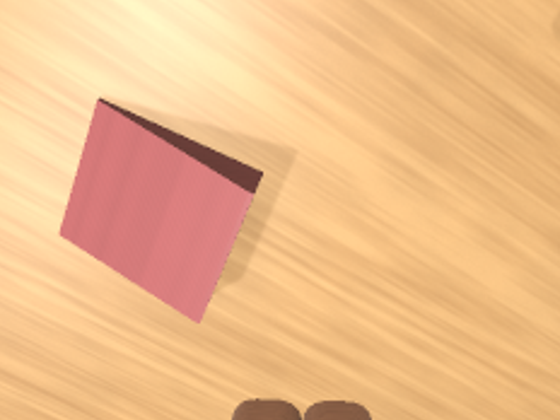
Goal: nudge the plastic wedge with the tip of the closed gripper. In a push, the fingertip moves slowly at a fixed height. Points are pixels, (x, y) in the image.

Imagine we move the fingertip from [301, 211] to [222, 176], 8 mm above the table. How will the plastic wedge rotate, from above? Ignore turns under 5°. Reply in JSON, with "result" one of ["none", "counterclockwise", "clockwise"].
{"result": "counterclockwise"}
